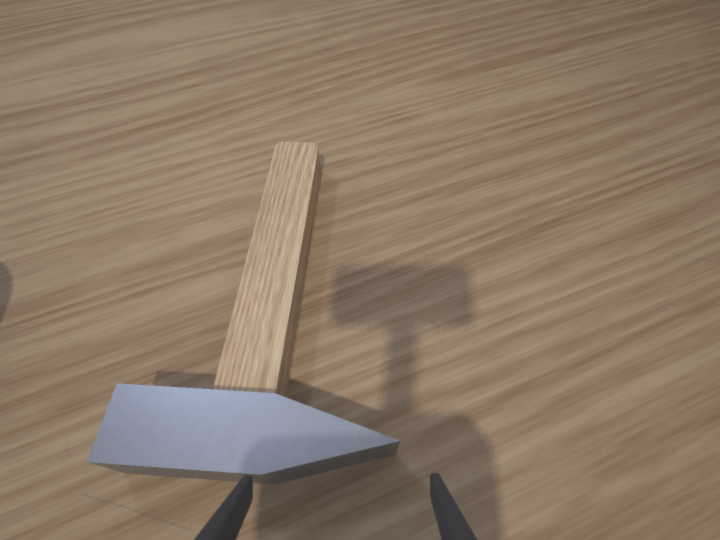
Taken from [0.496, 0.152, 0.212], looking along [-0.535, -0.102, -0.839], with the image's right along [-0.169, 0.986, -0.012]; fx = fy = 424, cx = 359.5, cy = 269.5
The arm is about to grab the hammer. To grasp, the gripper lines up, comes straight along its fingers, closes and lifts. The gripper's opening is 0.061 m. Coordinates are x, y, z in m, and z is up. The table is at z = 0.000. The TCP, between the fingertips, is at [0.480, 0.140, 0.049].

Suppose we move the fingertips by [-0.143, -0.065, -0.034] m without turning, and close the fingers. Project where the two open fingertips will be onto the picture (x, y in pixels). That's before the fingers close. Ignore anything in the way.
[234, 214] and [334, 212]

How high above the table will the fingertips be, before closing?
0.015 m

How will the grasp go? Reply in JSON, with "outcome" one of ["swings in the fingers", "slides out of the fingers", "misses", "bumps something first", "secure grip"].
{"outcome": "swings in the fingers"}

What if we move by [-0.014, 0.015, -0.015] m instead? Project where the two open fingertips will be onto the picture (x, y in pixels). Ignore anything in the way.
[308, 457] and [465, 455]

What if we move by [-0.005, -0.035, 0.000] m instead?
[164, 452] and [333, 450]
